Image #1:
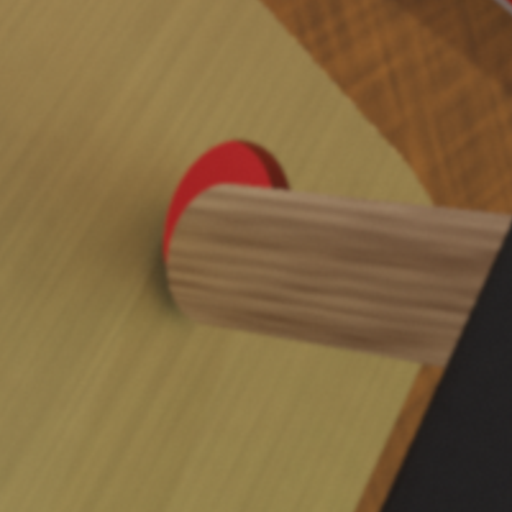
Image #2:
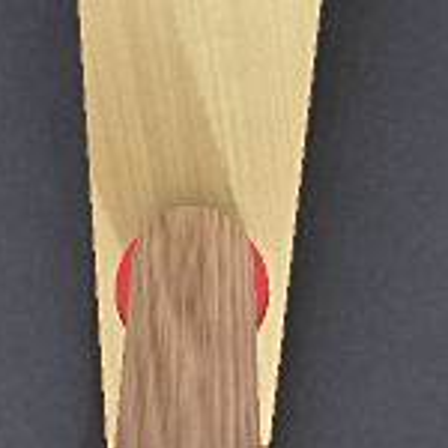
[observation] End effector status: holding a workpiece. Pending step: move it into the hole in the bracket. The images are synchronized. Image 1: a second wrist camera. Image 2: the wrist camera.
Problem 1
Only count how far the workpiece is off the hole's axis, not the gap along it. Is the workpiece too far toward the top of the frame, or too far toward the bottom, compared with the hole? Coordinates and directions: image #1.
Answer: Too far toward the bottom

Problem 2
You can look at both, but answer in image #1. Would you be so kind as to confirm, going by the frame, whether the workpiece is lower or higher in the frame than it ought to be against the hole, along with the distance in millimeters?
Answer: Lower, 2.3 mm

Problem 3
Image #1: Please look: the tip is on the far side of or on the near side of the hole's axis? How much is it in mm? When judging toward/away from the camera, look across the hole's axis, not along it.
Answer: 1.7 mm to the near side
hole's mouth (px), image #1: (231,227)
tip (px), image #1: (219,253)
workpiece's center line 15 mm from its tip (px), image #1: (343,271)
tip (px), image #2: (192,269)
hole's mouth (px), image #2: (192,293)
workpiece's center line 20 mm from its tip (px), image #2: (190,366)
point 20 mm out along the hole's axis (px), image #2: (189,391)
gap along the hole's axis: 1.0 mm
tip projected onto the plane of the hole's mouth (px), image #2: (192,264)
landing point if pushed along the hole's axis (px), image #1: (212,252)

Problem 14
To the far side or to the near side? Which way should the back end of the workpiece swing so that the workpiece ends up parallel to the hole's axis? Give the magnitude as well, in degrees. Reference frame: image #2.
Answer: 0°

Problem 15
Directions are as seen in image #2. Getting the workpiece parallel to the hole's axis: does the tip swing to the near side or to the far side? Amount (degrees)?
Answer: 0°
